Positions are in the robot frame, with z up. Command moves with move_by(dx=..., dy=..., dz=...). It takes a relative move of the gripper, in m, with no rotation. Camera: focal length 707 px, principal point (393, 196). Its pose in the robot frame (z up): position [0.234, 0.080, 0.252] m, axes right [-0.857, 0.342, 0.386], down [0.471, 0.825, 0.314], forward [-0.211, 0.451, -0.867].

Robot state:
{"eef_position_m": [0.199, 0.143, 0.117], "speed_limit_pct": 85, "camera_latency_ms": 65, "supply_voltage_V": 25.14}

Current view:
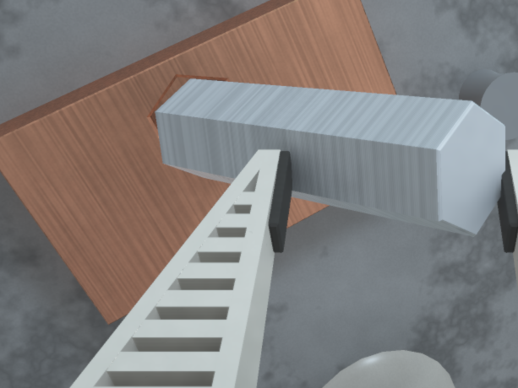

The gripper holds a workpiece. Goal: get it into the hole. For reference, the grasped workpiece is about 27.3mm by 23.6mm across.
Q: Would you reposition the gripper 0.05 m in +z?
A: move_by(dx=0.000, dy=0.000, dz=0.050)

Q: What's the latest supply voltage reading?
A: 25.14 V

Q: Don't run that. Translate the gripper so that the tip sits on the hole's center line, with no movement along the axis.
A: move_by(dx=-0.003, dy=0.011, dz=0.000)
